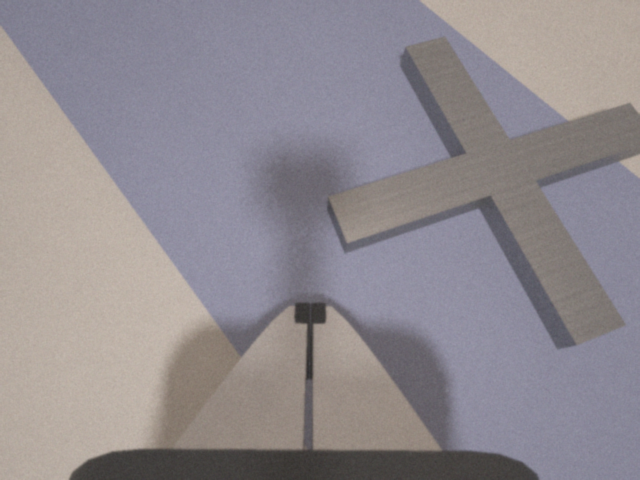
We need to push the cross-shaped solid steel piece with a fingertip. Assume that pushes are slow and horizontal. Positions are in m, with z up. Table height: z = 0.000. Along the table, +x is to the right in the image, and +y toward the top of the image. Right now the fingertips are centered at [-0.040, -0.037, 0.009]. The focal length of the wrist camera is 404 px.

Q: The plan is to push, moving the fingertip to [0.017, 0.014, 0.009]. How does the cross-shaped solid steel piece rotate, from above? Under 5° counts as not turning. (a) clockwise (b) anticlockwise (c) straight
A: a

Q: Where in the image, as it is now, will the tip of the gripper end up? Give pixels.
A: [436, 202]
